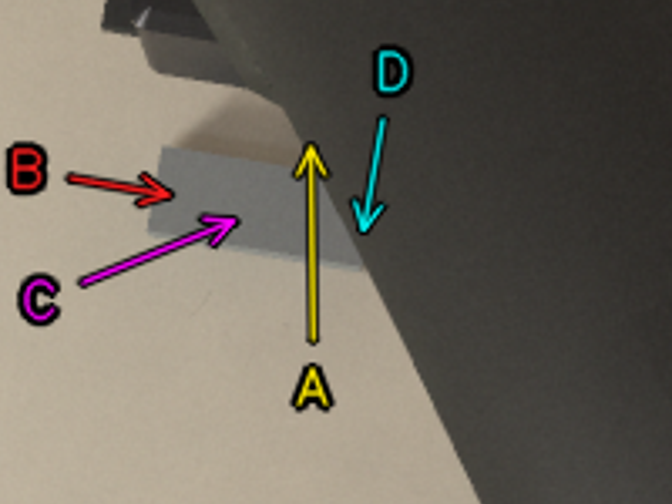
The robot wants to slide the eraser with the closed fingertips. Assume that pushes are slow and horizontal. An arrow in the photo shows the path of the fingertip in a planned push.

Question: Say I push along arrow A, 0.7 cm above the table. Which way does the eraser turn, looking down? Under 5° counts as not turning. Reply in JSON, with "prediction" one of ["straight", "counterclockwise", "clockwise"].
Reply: {"prediction": "counterclockwise"}
